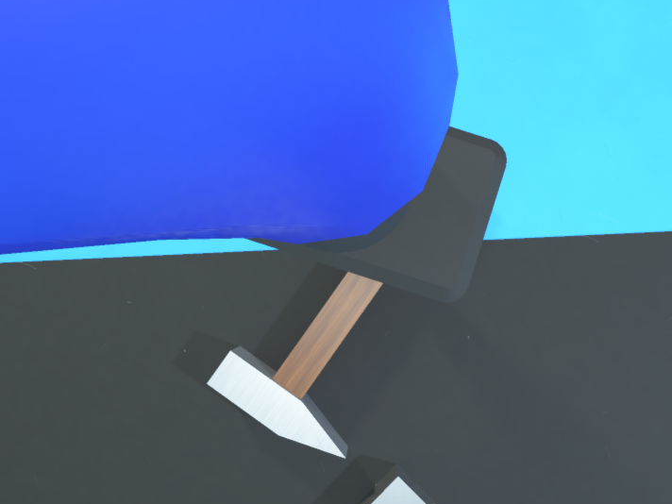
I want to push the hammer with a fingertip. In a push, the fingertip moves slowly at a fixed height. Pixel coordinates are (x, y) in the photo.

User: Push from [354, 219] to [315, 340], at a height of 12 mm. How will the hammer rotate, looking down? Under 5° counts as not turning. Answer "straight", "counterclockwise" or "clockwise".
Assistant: clockwise

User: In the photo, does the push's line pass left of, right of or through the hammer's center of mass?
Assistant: Right of it

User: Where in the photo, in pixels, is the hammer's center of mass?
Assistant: [283, 385]

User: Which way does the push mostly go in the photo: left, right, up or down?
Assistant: down
